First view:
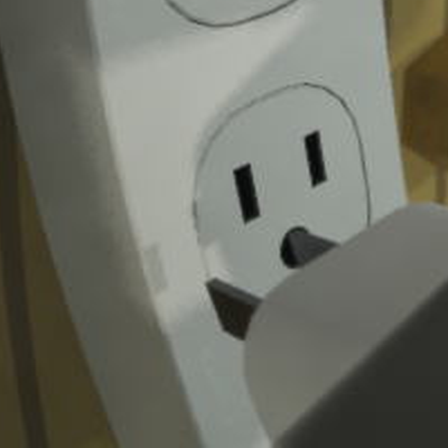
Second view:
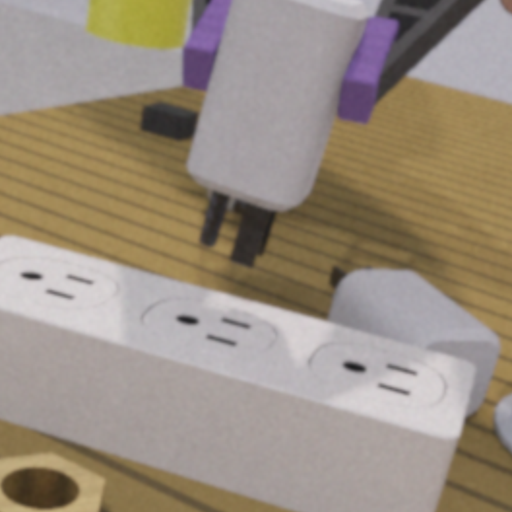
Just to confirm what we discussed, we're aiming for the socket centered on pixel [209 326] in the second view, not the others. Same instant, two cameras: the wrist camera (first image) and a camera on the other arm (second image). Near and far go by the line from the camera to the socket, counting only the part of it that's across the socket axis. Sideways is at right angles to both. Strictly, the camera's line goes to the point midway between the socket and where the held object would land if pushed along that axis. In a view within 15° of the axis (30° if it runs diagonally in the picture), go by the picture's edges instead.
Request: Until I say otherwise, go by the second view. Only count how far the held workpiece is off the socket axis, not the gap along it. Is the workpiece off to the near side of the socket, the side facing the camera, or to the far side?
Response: far

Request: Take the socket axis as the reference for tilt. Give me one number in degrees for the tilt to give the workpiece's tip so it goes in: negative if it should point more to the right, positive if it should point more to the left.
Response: -7°

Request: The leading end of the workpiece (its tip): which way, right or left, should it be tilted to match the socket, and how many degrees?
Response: Right, 7°

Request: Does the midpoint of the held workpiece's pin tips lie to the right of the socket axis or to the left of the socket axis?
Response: Right

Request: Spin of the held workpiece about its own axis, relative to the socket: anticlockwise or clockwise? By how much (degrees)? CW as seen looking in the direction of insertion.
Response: Anticlockwise, 3°

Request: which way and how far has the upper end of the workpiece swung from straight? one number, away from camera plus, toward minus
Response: +2°

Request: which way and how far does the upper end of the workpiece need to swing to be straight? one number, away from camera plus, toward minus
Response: -2°

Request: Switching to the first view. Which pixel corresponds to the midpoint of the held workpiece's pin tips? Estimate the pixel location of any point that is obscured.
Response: (272,315)

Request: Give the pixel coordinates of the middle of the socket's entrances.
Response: (288,210)

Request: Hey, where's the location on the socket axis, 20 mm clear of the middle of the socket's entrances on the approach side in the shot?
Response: (394,250)

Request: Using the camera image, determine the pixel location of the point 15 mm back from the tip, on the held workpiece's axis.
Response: (354,351)

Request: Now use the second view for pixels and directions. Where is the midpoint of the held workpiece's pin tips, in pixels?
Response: (227,251)

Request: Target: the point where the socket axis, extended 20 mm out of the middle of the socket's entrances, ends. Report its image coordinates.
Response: (223,250)

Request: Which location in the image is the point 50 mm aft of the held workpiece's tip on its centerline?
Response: (287,54)

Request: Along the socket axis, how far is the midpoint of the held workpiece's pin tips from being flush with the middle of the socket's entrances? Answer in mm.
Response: 14.2 mm

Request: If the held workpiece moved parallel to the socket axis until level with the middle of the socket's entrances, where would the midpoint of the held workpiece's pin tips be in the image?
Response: (218,302)

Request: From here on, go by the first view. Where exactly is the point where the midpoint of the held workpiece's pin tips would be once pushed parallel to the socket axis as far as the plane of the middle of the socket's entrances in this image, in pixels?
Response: (201,278)

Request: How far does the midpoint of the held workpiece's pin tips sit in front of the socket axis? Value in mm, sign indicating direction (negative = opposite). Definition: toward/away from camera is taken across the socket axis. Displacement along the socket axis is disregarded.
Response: 10.0

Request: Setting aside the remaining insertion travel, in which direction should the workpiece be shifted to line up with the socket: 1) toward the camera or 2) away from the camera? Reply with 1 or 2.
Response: 2
